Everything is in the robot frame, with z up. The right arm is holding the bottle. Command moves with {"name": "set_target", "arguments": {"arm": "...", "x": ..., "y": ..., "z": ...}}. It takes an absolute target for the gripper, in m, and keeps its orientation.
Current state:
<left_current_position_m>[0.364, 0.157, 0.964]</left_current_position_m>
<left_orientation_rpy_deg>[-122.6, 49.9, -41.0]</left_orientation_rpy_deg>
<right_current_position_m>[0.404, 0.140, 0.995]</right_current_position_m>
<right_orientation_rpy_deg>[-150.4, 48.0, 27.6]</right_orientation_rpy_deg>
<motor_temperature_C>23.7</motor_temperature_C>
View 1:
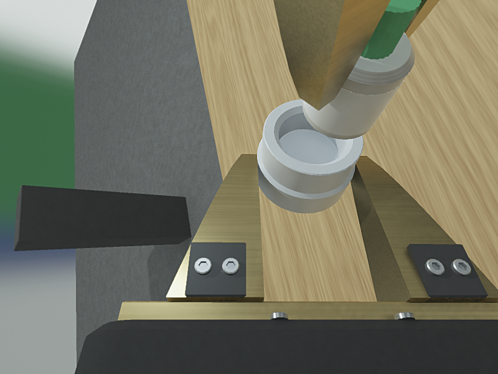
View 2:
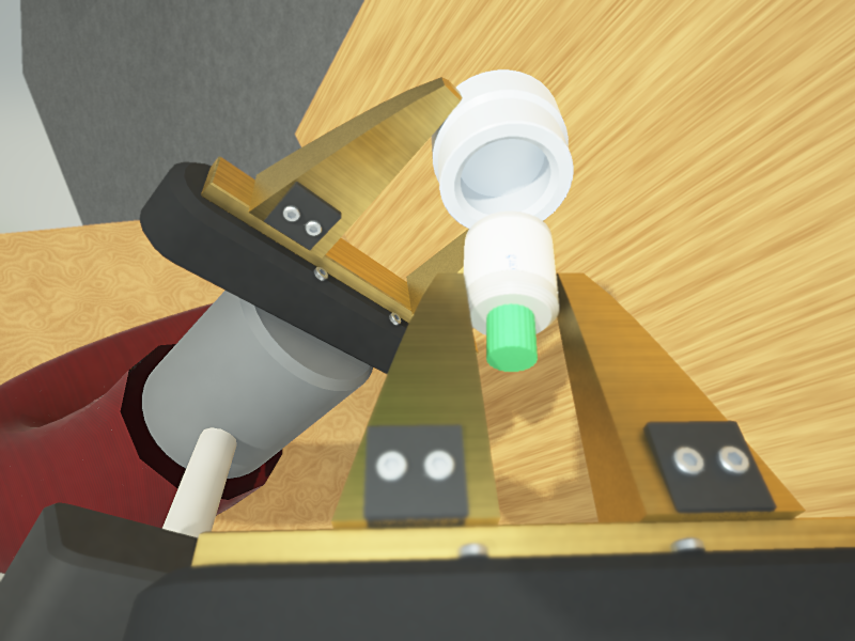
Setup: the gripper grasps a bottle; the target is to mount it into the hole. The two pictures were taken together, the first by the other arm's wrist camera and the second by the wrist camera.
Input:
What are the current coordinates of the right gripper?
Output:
[0.404, 0.140, 0.995]
